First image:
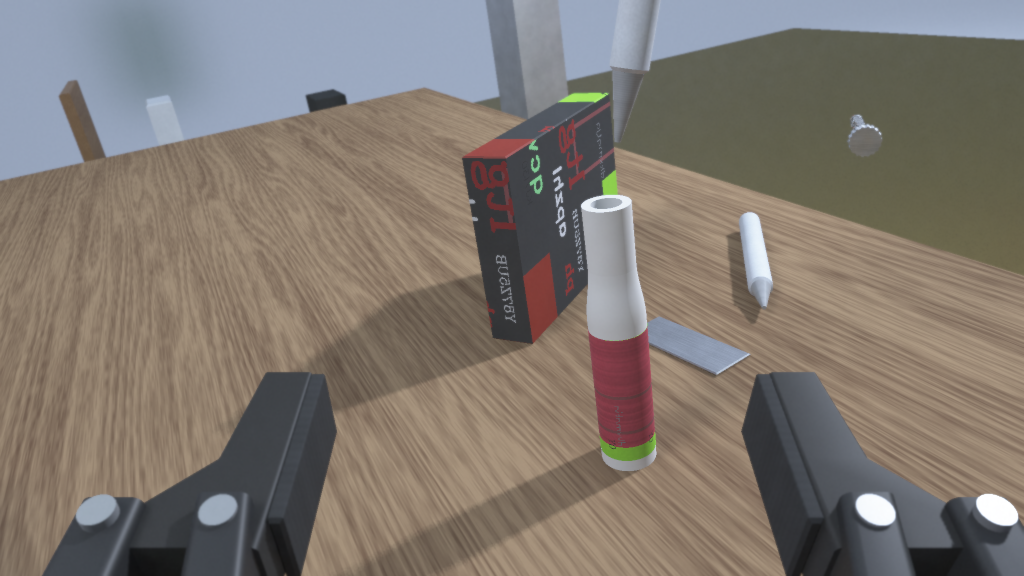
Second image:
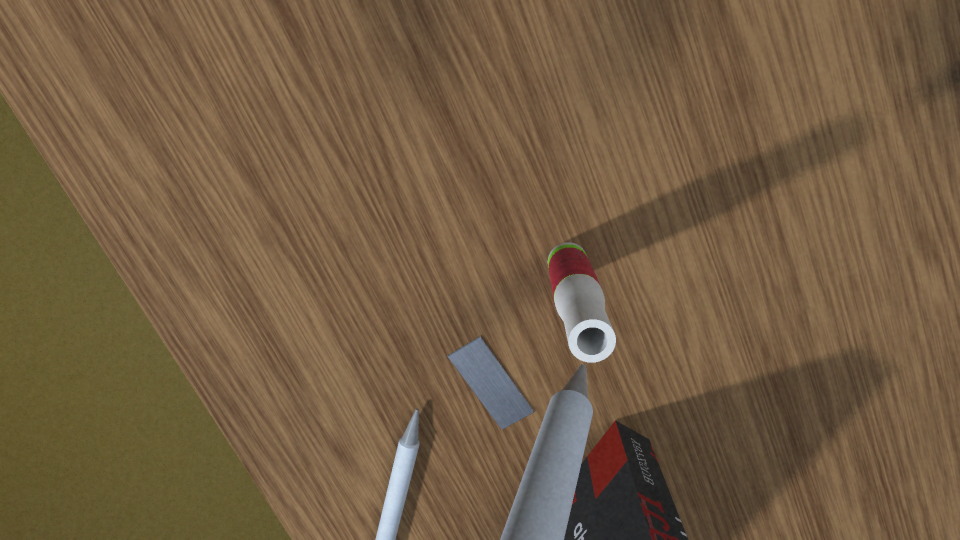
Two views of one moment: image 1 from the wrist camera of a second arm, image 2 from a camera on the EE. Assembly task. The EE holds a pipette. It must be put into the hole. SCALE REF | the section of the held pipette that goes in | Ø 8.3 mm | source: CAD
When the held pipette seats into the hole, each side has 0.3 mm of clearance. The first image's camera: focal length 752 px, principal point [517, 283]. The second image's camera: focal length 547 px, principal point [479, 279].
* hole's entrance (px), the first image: [606, 203]
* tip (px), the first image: [617, 141]
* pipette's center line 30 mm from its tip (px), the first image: [636, 22]
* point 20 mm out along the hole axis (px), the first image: [599, 131]
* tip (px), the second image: [583, 366]
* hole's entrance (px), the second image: [592, 341]
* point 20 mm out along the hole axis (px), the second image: [601, 373]
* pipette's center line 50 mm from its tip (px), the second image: [542, 506]
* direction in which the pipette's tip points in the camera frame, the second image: [0.32, -0.37, 0.87]
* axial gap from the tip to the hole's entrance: 16.5 mm
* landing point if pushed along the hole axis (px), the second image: [576, 341]
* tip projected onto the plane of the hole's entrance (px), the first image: [622, 201]
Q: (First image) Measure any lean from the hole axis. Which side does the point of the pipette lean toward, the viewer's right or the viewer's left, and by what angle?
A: The viewer's left, 14°
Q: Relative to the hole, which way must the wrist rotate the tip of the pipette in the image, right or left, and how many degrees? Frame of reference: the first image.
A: Right, 14 degrees
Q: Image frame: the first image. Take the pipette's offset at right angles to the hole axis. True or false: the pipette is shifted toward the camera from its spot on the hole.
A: False
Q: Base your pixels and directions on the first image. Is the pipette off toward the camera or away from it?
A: away
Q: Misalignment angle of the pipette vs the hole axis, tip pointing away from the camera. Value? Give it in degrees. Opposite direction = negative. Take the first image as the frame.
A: -7
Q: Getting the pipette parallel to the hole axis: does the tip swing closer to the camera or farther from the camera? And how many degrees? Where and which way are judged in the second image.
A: farther, 1 deg
